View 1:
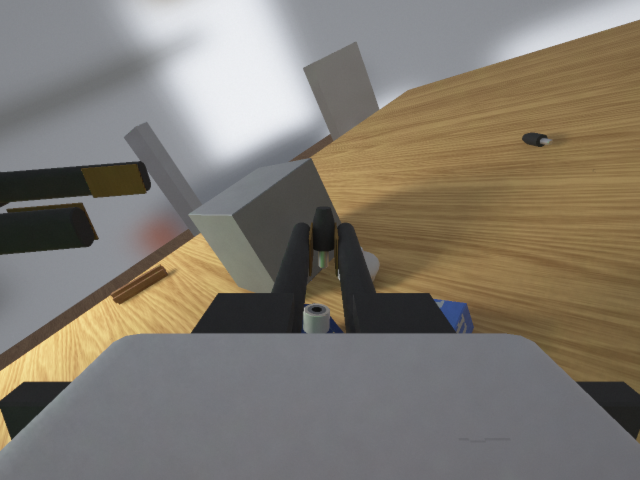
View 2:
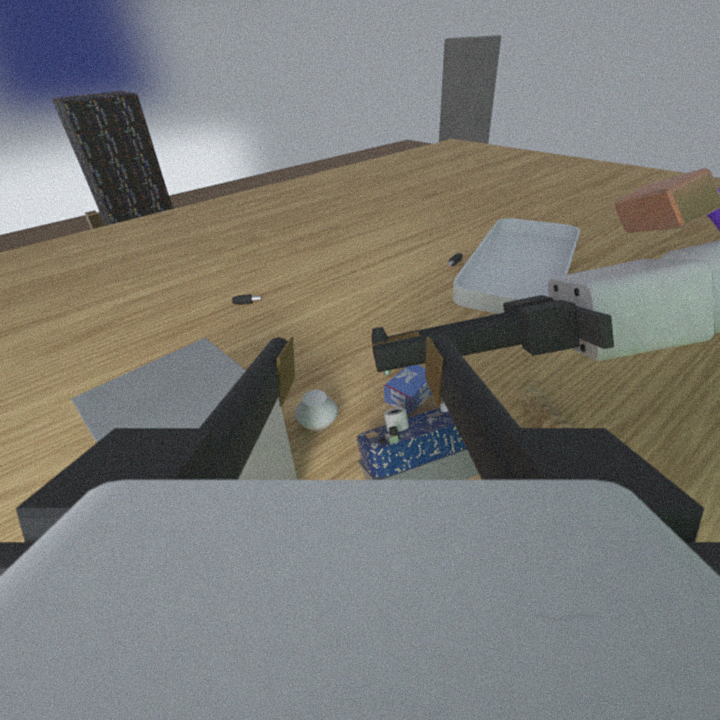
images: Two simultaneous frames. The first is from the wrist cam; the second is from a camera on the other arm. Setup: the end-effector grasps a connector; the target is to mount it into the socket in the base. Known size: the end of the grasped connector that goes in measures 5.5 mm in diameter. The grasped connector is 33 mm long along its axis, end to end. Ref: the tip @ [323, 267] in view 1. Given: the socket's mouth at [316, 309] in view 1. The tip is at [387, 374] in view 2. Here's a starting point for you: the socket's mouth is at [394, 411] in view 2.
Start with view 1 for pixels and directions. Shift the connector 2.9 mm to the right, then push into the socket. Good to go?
Not yet. That move goes the wrong way. Swing the connector's tail end 2° to the right, pivoting on its tip. Shift the connector 2.9 mm to the left. Then guide it straight in.

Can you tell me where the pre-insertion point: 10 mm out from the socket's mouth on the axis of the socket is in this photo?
[317, 293]

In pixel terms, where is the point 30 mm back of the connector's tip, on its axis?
[323, 213]

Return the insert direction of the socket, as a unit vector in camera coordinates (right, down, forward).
[-0.04, 0.96, 0.29]

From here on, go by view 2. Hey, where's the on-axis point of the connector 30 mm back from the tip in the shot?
[378, 332]

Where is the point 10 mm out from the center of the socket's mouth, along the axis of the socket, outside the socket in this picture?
[391, 398]

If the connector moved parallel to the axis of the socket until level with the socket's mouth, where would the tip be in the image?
[394, 410]

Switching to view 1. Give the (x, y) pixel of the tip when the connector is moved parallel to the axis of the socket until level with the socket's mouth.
[321, 309]
